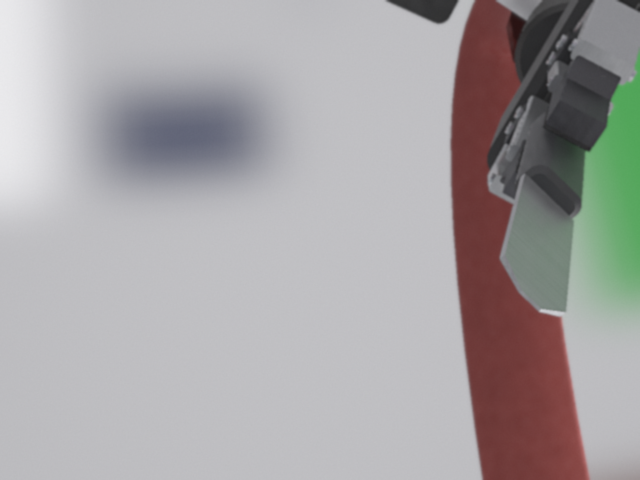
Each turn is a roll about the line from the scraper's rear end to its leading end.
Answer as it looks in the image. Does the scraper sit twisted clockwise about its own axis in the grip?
Yes
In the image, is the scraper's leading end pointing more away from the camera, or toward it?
Toward
